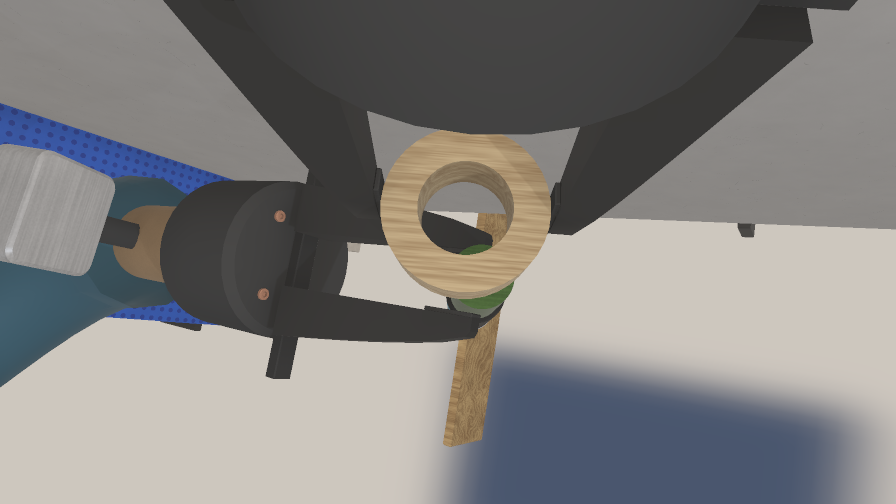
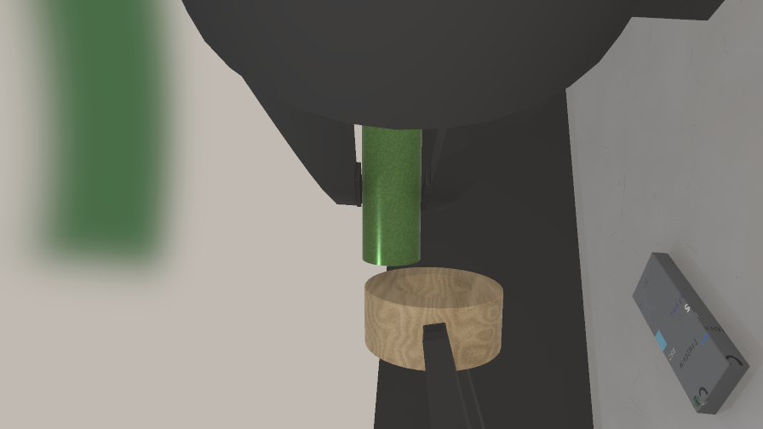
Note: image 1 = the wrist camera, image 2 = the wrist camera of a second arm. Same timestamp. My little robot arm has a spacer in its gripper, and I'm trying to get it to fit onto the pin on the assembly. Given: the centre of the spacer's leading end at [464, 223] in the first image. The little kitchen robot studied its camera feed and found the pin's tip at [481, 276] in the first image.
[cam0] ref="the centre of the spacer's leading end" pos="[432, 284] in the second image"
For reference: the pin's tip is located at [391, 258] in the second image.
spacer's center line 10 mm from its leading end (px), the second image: [432, 312]
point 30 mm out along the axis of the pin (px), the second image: [390, 337]
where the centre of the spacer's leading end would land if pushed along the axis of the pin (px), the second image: [433, 264]
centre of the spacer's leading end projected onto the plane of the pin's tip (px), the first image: [463, 228]

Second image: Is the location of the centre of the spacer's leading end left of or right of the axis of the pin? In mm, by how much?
right, 14.7 mm

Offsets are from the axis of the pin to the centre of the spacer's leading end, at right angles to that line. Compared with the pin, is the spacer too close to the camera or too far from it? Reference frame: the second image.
Too close

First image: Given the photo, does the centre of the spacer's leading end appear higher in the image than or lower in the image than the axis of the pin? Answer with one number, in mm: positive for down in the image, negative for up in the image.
-15.6

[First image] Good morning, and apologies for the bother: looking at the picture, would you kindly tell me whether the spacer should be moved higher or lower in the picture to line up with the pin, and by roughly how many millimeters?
Lower, by 15.6 mm

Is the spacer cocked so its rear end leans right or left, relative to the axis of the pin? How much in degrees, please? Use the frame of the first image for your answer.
0.0 deg

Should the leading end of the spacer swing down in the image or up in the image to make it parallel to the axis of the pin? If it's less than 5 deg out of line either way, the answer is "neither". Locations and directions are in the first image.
neither
